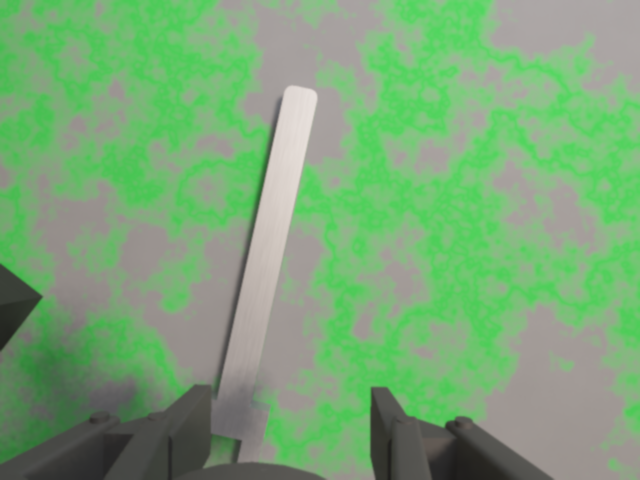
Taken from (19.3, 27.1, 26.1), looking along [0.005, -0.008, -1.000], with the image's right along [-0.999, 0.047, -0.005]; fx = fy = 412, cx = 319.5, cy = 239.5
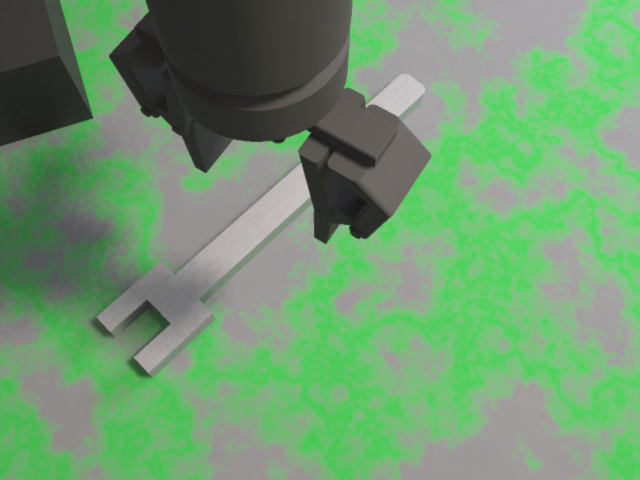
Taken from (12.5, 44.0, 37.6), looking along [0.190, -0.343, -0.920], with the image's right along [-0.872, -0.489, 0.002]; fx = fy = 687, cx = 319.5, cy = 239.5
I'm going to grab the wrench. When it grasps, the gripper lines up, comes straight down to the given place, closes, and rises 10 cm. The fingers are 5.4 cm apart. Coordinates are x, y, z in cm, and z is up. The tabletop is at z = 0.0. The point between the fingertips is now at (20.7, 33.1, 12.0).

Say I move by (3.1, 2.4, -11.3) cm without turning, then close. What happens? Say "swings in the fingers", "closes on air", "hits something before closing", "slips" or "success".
hits something before closing

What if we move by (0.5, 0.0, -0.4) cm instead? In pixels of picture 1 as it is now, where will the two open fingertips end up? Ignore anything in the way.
(200, 415) and (355, 417)

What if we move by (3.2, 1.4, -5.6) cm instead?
(177, 401) and (291, 403)

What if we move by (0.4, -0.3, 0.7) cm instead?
(191, 418) and (358, 420)

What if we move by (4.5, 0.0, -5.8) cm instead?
(150, 372) and (263, 373)
